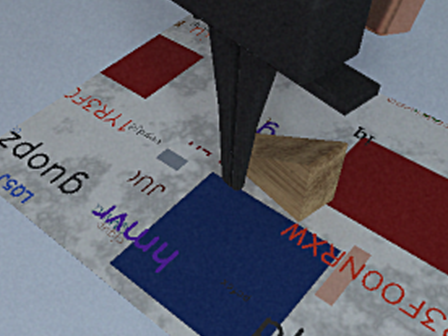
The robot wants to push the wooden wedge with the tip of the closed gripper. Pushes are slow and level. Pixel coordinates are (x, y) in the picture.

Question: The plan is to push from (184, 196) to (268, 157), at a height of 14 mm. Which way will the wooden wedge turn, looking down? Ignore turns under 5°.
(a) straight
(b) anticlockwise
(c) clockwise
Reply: c
